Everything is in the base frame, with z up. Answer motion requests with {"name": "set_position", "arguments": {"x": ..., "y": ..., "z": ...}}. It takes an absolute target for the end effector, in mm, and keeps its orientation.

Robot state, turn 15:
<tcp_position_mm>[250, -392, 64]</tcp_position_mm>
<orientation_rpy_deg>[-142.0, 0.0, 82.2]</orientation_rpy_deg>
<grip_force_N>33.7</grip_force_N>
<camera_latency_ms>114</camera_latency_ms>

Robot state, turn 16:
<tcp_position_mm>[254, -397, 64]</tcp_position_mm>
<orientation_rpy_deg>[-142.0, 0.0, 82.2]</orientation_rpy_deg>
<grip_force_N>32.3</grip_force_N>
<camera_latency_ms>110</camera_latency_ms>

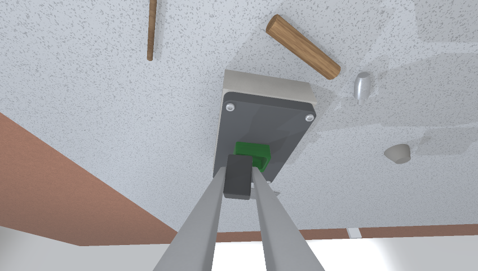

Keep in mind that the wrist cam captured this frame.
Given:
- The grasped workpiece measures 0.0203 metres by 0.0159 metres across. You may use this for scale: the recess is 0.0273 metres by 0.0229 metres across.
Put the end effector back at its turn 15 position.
{"name": "set_position", "arguments": {"x": 250, "y": -392, "z": 64}}

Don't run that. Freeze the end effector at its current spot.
{"name": "set_position", "arguments": {"x": 254, "y": -397, "z": 64}}
